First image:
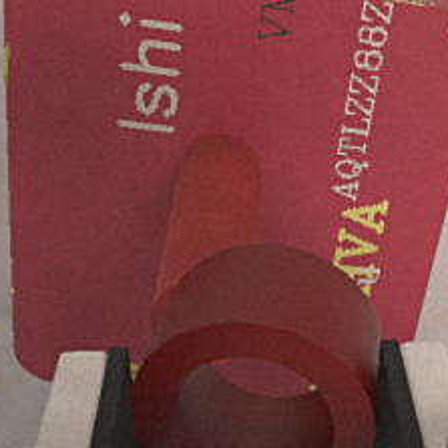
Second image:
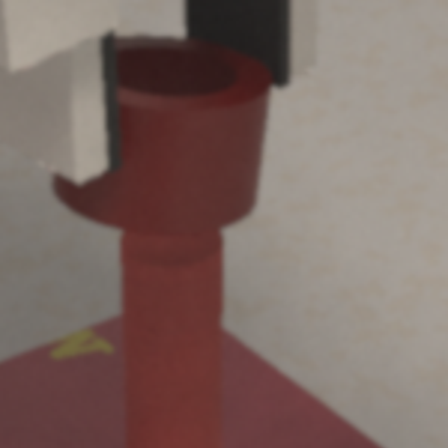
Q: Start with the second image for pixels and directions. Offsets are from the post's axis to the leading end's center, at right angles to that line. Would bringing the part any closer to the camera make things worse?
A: Yes

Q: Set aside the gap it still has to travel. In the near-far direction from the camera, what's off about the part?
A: It's too near the camera.

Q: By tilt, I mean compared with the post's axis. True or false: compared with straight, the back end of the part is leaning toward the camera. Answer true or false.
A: false

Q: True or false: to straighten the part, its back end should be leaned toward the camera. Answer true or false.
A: true

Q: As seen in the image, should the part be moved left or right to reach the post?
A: Right

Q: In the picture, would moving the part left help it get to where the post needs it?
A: No

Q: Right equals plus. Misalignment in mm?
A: -2.2 mm

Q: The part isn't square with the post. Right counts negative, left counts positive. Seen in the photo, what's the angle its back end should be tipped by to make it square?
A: 6°

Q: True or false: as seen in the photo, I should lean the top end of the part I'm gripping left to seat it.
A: True

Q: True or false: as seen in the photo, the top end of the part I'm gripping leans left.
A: False
